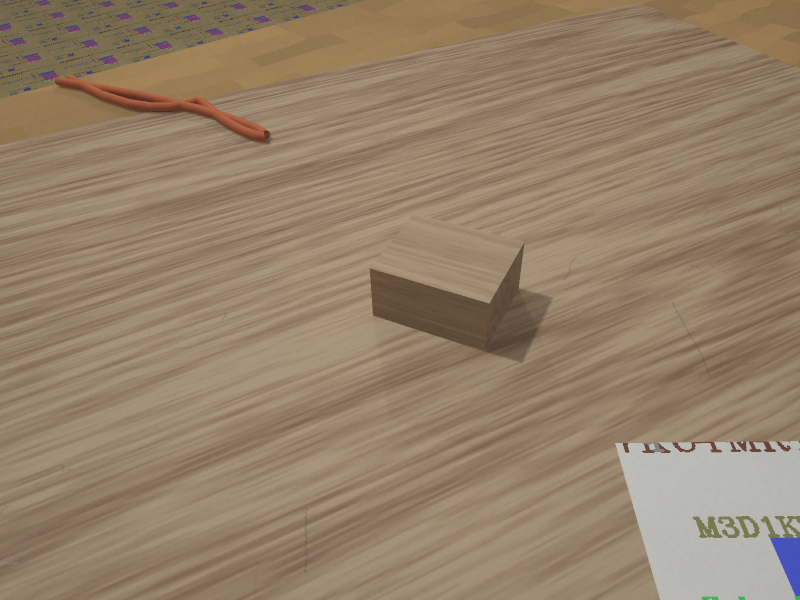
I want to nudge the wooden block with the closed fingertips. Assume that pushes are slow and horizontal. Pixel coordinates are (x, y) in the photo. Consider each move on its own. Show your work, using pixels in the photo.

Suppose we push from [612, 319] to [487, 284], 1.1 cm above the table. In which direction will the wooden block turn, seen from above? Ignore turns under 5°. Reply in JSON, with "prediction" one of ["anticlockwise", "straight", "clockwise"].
Center of mass: [447, 279]
The line of the push goes through the center of mass.
That leaves almost no lever to turn it.
Answer: {"prediction": "straight"}

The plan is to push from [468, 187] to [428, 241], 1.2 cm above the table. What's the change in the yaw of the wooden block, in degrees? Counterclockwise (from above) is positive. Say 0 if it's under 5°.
Center of mass: [447, 279]
Looking along the push, its line passes 1.0 cm right of the center of mass.
Pushing on the right turns it counterclockwise.
Answer: 27

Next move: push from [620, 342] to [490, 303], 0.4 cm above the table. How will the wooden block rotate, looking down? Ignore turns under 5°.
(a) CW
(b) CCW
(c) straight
Center of mass: [447, 279]
The line of the push goes through the center of mass.
That leaves almost no lever to turn it.
Answer: c

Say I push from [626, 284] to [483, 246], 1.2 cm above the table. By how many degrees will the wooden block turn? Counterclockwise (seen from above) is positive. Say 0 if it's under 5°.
Center of mass: [447, 279]
Looking along the push, its line passes 1.4 cm right of the center of mass.
Pushing on the right turns it counterclockwise.
Answer: 33

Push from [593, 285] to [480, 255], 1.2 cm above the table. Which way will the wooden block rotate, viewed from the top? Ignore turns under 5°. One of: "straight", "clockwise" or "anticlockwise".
Center of mass: [447, 279]
Looking along the push, its line passes 1.0 cm right of the center of mass.
Pushing on the right turns it counterclockwise.
Answer: anticlockwise
